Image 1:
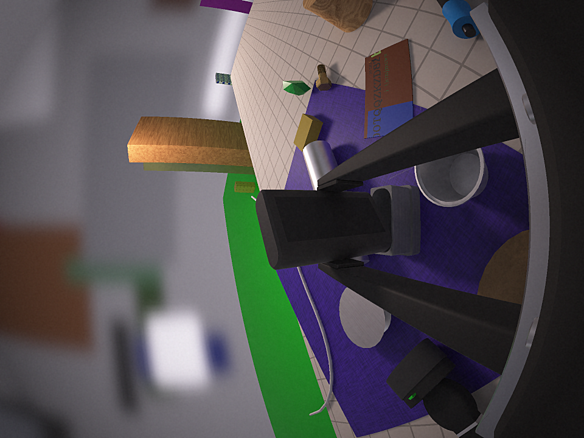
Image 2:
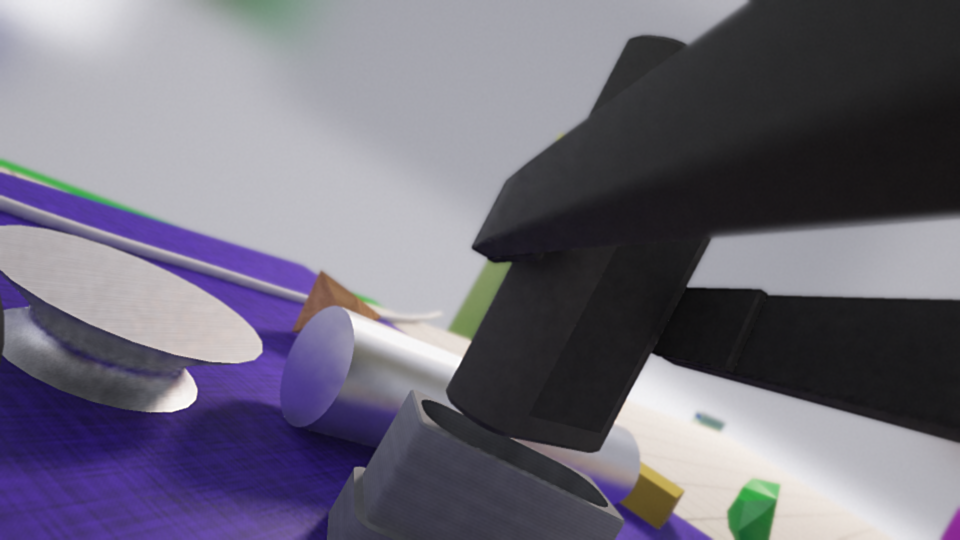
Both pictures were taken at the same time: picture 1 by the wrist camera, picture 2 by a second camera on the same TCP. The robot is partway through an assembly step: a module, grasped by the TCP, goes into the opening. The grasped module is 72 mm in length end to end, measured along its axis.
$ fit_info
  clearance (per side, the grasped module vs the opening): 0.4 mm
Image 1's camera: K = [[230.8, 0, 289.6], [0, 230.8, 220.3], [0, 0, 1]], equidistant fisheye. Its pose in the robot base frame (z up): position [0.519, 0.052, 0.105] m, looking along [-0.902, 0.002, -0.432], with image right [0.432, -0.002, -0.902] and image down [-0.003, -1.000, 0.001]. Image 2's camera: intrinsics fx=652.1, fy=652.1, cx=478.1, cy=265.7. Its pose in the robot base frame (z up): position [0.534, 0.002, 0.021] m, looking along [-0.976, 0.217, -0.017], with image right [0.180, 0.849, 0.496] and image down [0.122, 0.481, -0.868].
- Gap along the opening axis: 5.0 mm
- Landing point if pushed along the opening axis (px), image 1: (379,221)

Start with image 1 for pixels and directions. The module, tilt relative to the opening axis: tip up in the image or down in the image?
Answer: Up

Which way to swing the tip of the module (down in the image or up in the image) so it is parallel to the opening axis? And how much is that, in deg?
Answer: 2 deg down

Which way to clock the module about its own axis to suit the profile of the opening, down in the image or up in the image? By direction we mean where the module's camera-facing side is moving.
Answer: Down
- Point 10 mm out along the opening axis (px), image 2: (541,407)
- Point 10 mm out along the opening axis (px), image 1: (370,220)
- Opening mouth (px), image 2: (515,452)

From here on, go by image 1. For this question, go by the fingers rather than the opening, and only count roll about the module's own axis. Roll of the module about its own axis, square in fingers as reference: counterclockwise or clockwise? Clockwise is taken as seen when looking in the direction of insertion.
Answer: Counterclockwise
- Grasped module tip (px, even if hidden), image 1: (374,221)
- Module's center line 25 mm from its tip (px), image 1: (344,223)
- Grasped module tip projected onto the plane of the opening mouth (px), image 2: (512,448)
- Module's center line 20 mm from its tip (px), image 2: (573,335)
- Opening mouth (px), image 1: (381,220)
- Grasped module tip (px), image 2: (525,426)
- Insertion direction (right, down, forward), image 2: [-0.50, 0.87, 0.02]

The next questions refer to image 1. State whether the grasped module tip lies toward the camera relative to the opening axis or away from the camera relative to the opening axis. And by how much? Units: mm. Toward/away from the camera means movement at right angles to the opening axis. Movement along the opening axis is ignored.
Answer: 1.5 mm away

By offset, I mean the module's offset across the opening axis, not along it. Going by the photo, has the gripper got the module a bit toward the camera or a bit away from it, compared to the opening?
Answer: A bit away from the camera, 1.5 mm.
